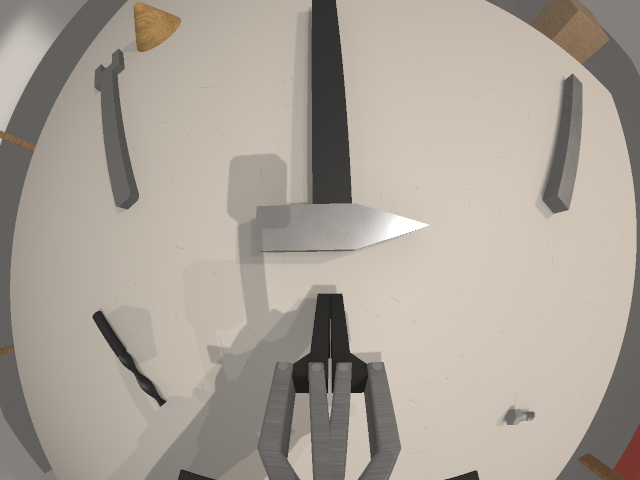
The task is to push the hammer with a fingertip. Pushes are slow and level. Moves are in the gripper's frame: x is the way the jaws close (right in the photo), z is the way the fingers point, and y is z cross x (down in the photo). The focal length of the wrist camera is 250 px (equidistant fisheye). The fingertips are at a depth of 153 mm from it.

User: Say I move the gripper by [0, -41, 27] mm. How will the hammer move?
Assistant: It slides along with almost no turn.

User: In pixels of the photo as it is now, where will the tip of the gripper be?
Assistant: [330, 226]

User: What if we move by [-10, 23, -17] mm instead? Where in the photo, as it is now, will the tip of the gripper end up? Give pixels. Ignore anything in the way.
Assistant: [314, 347]

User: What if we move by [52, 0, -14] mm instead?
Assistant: [415, 316]
